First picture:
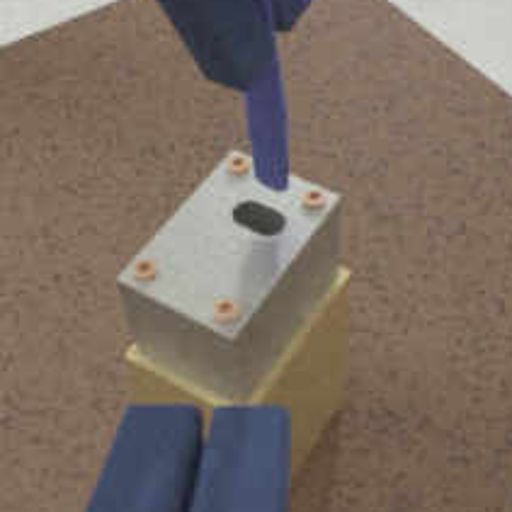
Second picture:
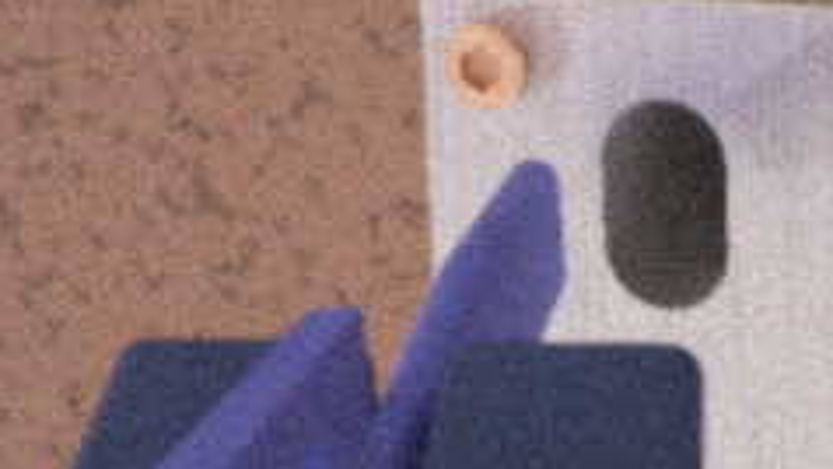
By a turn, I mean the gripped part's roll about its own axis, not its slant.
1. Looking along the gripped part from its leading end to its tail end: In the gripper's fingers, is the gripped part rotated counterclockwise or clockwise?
clockwise
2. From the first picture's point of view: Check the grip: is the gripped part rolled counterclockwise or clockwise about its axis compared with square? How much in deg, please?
counterclockwise, 5°
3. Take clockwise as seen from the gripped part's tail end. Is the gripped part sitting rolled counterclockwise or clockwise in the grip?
counterclockwise
